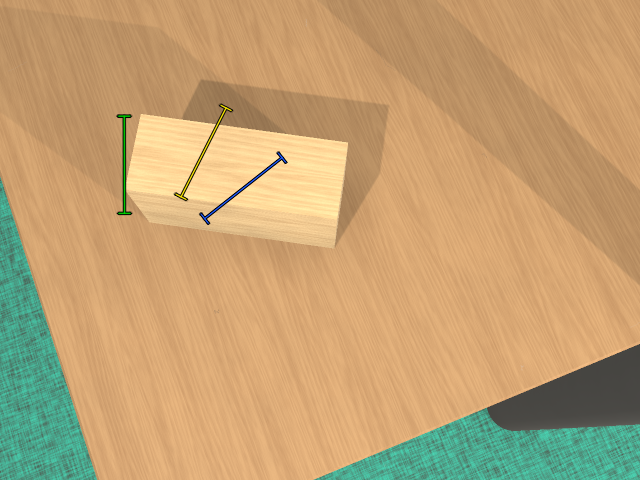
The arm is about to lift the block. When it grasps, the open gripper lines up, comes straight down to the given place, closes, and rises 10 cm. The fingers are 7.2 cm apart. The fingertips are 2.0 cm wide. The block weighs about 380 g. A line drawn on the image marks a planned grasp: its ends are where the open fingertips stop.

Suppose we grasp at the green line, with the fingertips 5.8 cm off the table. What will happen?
A finger catches its edge, and pushes it aside.
